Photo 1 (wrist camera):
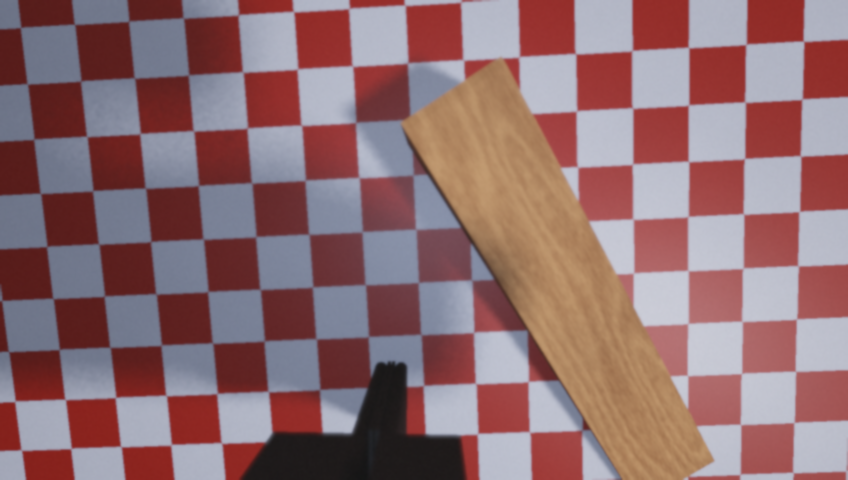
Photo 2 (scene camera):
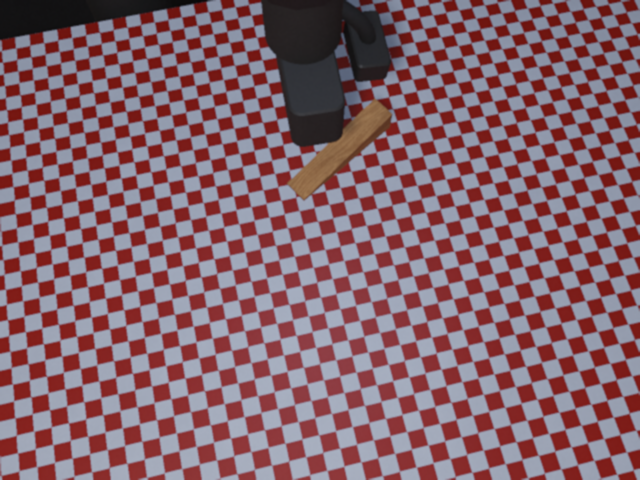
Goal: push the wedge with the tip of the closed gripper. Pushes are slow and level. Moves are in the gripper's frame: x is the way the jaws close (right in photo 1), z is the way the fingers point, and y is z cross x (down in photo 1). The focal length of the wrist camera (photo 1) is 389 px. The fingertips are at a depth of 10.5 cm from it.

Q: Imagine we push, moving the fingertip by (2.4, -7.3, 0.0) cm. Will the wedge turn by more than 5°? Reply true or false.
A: true

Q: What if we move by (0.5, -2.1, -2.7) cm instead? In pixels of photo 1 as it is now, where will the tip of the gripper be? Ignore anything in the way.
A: (401, 360)

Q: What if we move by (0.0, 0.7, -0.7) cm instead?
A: (388, 441)
